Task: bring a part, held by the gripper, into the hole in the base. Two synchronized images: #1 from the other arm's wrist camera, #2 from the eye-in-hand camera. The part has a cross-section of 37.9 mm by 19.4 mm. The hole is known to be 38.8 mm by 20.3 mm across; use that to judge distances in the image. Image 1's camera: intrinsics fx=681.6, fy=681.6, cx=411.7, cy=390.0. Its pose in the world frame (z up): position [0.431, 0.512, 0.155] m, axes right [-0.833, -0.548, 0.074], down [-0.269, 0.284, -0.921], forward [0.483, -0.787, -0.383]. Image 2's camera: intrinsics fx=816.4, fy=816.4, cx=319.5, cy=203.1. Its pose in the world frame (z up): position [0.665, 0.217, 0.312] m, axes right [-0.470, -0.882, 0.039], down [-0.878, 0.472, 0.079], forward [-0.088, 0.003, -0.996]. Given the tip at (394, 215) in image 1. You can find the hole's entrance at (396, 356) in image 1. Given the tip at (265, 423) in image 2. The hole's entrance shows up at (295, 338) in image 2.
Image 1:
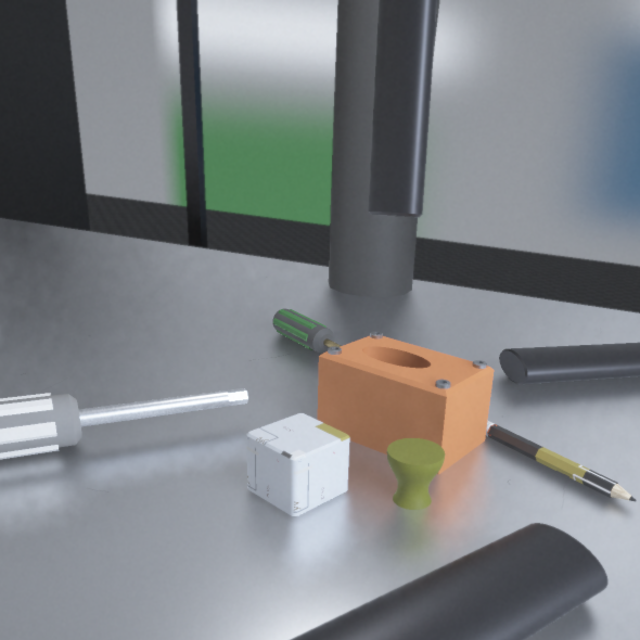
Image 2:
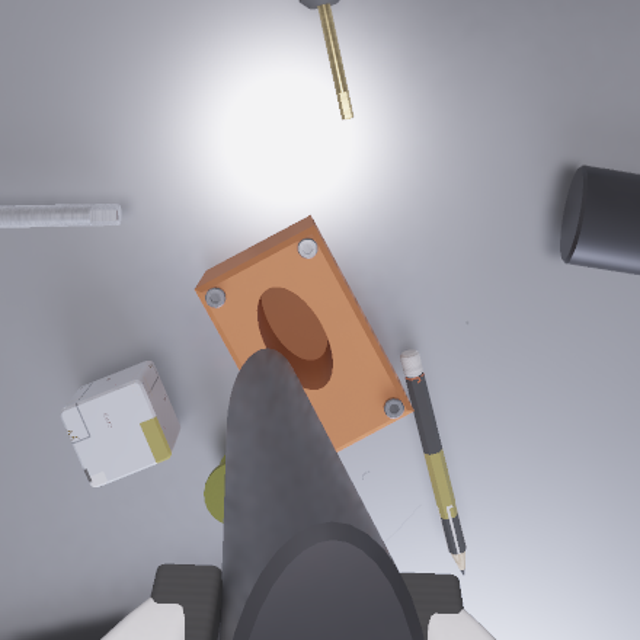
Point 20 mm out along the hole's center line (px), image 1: (398, 317)
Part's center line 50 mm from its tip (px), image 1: (401, 94)
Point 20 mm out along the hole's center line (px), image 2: (295, 354)
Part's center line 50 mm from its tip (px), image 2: (275, 476)
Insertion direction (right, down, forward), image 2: [-0.04, -0.08, 1.00]
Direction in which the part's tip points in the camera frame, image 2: [-0.11, 0.06, 0.99]
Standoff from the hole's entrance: 69 mm
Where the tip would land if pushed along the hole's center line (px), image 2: (271, 352)
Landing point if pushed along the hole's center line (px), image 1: (385, 361)

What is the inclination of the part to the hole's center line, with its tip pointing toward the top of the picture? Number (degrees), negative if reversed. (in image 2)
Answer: -8

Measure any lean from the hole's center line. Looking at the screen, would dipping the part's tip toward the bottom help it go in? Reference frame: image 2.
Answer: No

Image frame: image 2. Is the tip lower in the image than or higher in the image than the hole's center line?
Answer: Lower

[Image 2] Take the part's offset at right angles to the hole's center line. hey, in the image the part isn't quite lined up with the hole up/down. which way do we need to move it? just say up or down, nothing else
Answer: up

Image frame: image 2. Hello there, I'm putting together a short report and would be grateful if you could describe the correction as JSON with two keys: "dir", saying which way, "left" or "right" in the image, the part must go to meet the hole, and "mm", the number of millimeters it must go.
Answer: {"dir": "right", "mm": 8}

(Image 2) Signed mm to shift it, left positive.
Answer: -8 mm

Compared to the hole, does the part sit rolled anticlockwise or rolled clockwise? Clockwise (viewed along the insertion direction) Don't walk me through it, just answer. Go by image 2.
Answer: Clockwise

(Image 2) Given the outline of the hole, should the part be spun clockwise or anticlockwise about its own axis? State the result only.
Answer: Anticlockwise

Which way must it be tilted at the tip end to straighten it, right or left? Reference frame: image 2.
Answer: right

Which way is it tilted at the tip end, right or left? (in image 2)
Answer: left

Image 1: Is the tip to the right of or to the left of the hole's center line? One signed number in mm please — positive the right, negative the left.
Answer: -5

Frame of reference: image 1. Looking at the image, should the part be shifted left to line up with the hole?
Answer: No
